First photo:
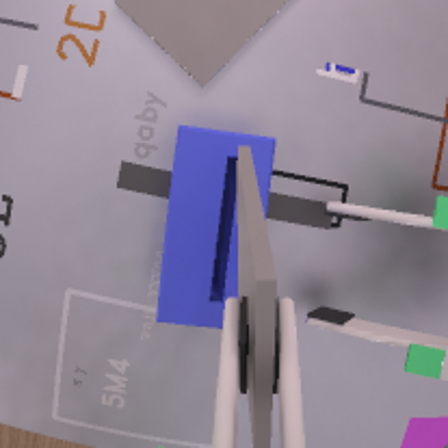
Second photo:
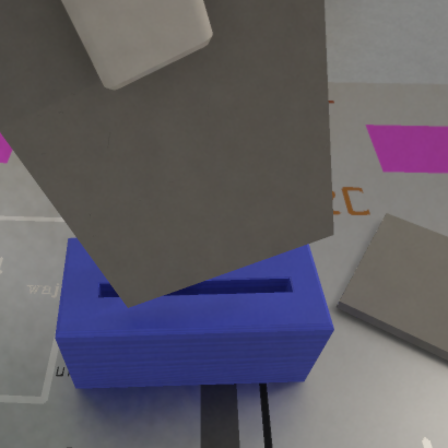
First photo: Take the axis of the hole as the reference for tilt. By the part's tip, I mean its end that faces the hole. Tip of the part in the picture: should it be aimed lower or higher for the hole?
lower
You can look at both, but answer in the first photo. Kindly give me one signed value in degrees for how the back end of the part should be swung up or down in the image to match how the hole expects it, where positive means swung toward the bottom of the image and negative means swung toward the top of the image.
-18°
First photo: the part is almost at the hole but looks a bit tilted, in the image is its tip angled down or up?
its tip is angled up.
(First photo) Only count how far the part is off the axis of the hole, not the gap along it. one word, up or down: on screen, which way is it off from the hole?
up
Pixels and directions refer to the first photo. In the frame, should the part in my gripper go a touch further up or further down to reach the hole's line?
down
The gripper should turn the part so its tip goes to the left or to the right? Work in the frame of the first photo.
So the tip goes to the left.
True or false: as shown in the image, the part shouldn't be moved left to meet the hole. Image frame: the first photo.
False
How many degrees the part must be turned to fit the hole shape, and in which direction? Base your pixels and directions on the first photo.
9° clockwise
